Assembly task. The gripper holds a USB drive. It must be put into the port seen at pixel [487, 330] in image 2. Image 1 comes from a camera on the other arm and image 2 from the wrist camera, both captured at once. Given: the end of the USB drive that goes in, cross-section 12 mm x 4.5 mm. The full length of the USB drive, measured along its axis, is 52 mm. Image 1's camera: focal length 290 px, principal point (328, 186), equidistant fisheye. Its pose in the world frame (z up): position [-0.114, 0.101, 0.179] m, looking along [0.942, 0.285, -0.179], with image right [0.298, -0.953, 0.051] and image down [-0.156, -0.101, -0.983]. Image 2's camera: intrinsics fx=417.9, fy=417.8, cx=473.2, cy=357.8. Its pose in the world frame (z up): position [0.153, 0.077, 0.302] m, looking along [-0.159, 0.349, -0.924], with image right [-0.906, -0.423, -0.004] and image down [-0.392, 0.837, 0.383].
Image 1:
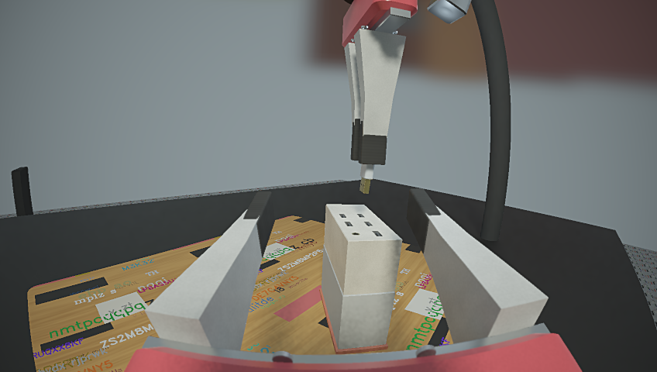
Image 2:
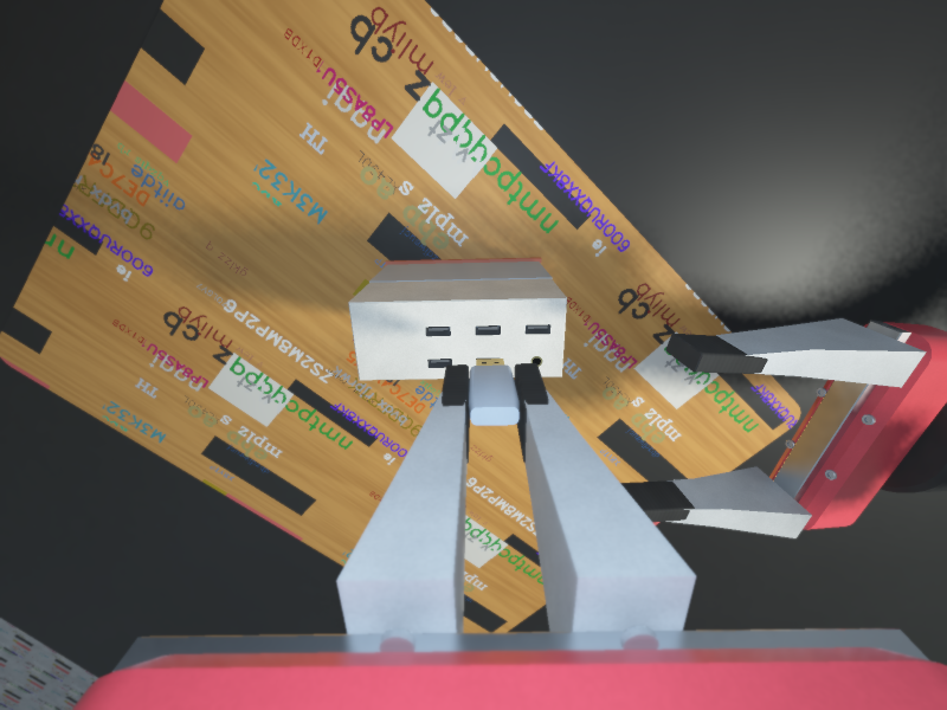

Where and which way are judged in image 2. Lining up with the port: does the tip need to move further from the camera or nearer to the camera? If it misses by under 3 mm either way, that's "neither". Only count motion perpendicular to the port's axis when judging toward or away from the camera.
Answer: Nearer
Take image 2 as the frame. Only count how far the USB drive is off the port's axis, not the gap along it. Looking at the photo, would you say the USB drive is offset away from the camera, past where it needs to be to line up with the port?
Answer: Yes
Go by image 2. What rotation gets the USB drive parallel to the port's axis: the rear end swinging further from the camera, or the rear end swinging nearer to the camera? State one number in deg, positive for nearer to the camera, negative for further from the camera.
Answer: -4
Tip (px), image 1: (364, 192)
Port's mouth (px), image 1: (368, 223)
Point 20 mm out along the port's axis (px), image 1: (370, 200)
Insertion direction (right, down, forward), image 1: [-0.05, 0.98, 0.18]
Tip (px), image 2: (489, 363)
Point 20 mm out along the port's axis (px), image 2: (489, 344)
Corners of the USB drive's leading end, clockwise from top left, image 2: (476, 358), (503, 358), (503, 368), (476, 368)
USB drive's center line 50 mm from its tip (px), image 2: (494, 413)
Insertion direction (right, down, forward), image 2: [0.00, -0.38, 0.92]
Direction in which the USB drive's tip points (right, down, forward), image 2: [0.01, -0.31, 0.95]
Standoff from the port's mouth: 27 mm
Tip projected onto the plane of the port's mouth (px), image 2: (488, 341)
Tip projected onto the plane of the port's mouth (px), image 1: (361, 223)
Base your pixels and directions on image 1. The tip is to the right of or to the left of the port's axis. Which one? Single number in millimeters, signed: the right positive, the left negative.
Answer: -6
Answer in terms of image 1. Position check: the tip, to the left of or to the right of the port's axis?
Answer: Left
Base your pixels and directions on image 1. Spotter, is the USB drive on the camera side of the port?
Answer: Yes
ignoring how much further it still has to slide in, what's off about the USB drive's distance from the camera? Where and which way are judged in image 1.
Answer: it's too close
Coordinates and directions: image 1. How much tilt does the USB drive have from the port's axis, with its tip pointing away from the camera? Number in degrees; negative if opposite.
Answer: -1
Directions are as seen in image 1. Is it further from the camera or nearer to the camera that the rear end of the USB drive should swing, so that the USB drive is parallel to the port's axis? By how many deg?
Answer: Nearer, 1°
